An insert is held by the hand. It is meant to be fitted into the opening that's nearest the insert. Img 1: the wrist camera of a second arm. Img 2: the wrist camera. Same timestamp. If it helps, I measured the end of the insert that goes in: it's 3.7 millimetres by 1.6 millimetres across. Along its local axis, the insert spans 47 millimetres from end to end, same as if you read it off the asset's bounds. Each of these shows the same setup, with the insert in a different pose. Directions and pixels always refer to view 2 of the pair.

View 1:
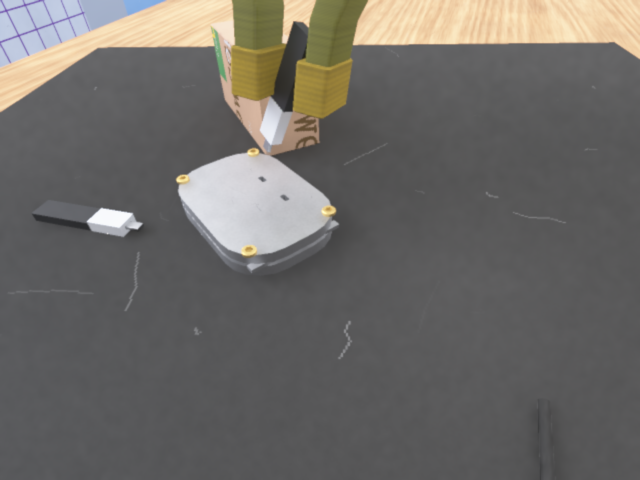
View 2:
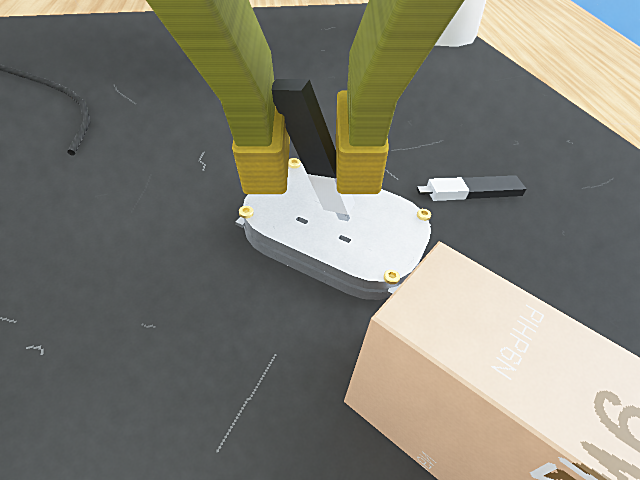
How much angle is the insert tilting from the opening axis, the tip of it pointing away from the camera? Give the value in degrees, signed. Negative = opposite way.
+9
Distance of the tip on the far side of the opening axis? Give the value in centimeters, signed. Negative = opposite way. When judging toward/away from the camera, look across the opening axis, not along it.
-0.35
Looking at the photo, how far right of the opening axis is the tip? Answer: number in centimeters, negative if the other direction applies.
-0.13
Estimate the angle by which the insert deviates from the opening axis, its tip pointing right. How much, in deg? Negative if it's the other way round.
+22
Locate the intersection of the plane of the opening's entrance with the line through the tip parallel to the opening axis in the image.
[339, 245]
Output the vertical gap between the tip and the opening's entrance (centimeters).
1.26

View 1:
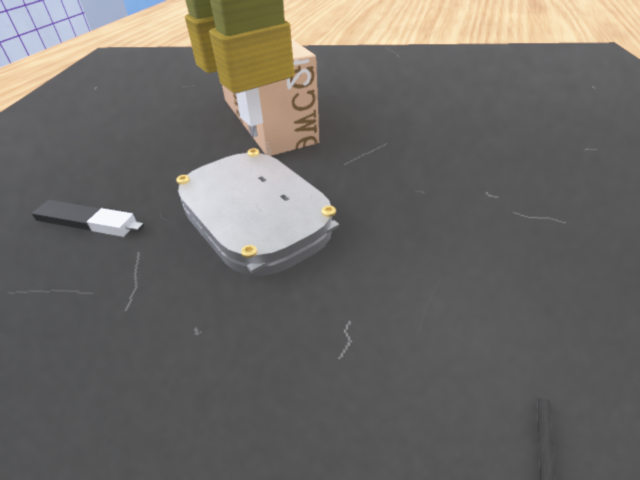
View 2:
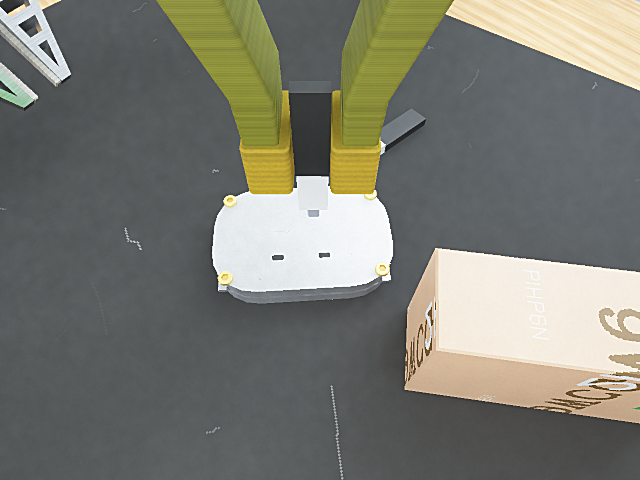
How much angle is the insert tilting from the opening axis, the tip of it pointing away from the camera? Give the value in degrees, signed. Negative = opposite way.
0
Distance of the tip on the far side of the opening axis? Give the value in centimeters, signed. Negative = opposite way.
+0.21
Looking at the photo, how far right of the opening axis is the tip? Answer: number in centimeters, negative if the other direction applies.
-0.34
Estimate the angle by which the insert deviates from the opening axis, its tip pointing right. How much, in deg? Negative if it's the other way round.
0
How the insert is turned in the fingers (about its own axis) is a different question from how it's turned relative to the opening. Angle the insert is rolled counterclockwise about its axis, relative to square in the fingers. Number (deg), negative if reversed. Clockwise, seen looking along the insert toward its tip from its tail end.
0
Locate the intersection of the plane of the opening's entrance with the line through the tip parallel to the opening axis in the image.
[314, 250]
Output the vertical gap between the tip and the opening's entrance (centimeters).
2.18

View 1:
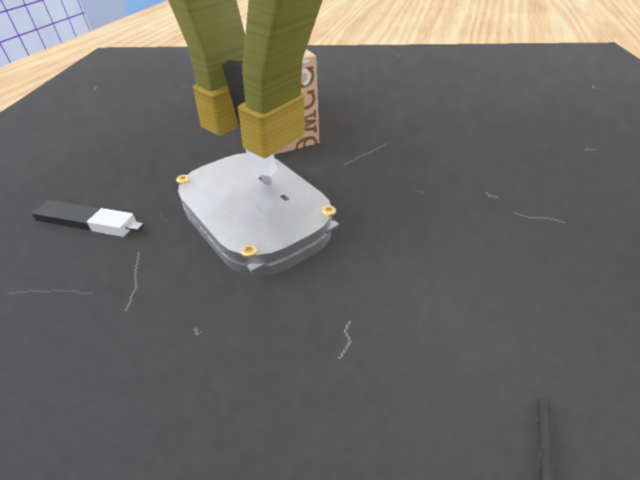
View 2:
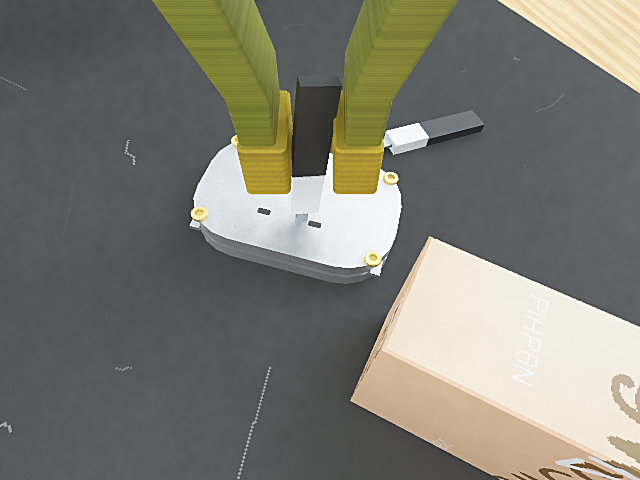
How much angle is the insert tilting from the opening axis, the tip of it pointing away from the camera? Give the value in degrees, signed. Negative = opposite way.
-4
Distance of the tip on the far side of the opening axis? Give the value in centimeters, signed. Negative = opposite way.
+0.10
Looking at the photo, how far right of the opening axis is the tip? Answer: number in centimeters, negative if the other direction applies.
-0.43
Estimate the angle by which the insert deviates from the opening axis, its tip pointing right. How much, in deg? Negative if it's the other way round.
-3
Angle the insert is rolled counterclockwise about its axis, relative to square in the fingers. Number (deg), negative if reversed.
+12
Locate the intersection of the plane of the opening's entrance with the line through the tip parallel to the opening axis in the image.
[301, 220]
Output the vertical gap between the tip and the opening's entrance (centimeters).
0.03

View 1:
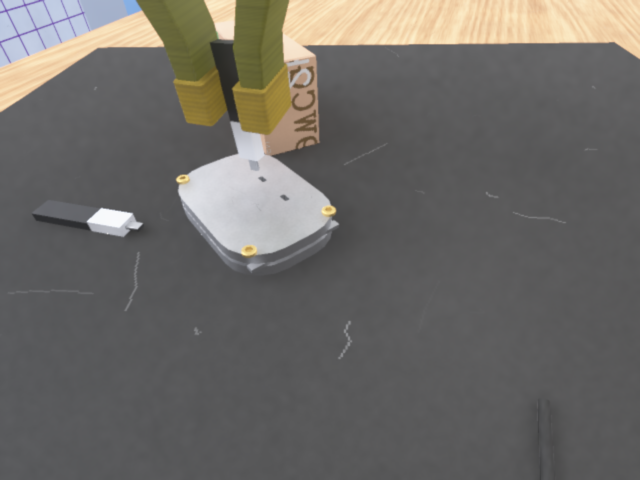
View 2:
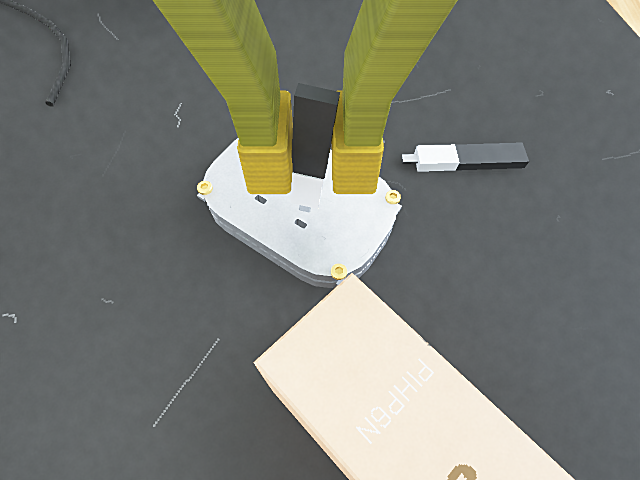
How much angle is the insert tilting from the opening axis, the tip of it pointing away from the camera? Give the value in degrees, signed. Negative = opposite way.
+1
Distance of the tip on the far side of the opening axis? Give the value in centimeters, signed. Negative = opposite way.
+0.19
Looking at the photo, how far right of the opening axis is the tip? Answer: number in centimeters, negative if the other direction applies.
+0.15
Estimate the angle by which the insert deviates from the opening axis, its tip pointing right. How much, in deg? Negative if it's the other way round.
-5
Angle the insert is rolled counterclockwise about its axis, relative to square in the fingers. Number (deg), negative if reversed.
-11
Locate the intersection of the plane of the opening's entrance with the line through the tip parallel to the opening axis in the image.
[305, 218]
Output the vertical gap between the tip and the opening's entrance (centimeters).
0.56
